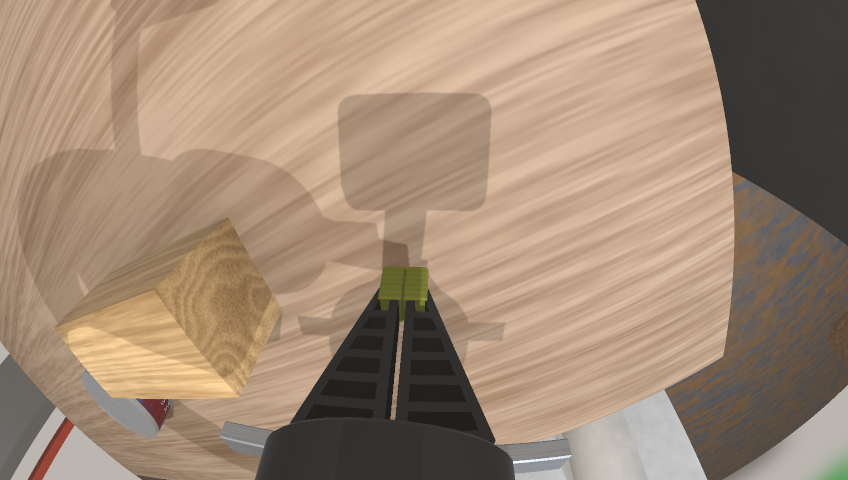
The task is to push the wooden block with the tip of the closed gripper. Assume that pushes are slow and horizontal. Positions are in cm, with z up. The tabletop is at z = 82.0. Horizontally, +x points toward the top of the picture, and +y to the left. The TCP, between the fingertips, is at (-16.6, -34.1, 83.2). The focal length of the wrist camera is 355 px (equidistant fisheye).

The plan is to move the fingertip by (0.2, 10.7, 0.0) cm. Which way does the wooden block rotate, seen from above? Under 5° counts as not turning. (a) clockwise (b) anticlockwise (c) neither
b
